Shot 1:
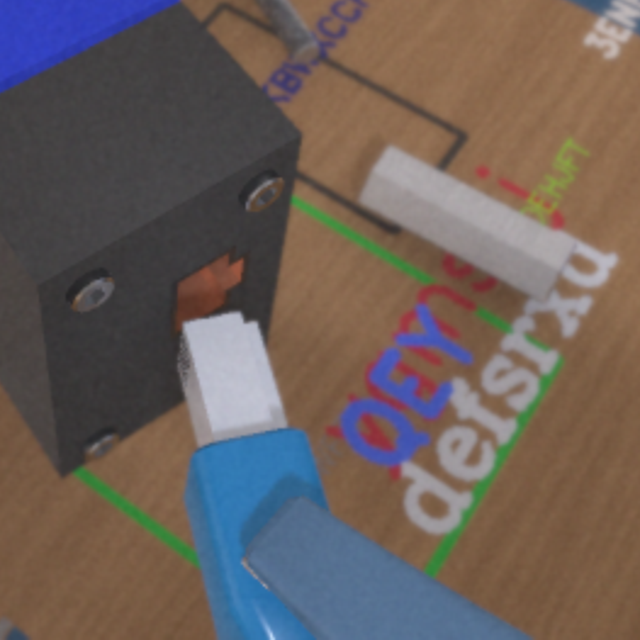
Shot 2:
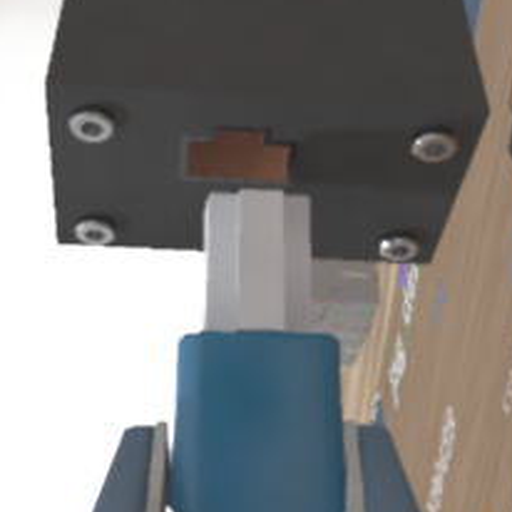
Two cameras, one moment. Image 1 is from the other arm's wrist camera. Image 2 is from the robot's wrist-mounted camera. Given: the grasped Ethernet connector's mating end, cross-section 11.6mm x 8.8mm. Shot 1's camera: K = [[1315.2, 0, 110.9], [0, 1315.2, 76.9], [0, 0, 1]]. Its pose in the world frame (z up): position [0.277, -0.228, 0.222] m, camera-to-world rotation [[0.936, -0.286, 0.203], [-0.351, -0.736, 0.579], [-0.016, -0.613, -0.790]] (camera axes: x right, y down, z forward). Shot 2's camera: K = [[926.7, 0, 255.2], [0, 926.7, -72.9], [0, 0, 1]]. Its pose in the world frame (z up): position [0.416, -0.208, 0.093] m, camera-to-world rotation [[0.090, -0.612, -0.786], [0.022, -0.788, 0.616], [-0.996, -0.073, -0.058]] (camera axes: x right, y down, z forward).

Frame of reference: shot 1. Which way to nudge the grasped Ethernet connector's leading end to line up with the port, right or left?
Right
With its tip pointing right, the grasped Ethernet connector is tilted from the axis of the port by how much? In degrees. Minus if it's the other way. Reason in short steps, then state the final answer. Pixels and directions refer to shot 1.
Tip at [207, 337]
30 mm back along its center line: [280, 603]
If it were straight, that would be at [376, 558]
The difference has a component of 103.0 px left
At about 9.76 px/mm, that's 103.0 / 9.76 = 10.6 mm
Its back end leans asin(10.6 / 30) = 21° that way, so its tip points right
Answer: 21
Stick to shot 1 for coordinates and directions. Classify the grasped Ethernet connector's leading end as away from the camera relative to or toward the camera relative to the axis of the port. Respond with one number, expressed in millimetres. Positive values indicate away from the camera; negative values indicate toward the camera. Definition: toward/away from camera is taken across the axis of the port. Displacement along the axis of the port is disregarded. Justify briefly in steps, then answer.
Shot 1: tip at [207, 337], port at [202, 293]
Shot 2: tip at [256, 200], port at [237, 161]
Let g be the gap along the axis, d the offset away from shot 1's camera, and s the offset to the right in shot 1
s ≈ -2.6 mm
In shot 1 it looks 4.4 mm out along the axis: 0.93 g + 0.37 d = 4.4
In shot 2 it looks 2.4 mm across the axis (right is positive): 0.97 d - 0.25 s = 2.4
Solving: g = 4.0 mm, d = 1.8 mm
Answer: 1.8
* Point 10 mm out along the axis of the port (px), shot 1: [253, 360]
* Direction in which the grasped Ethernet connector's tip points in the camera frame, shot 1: [-0.21, -0.79, 0.58]
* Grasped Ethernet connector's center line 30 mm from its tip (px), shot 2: [255, 495]
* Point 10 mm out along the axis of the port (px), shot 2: [235, 235]
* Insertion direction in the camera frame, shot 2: [0.00, -0.64, 0.77]
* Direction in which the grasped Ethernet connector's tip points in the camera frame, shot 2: [0.00, -0.87, 0.49]
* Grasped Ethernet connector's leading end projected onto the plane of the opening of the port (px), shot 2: [256, 171]
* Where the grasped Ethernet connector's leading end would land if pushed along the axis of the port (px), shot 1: [187, 311]
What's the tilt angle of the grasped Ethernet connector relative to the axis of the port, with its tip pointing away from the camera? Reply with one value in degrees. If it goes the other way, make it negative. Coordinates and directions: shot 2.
-21
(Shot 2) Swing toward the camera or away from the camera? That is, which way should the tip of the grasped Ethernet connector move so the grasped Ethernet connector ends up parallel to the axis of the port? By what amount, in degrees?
Away, 21°
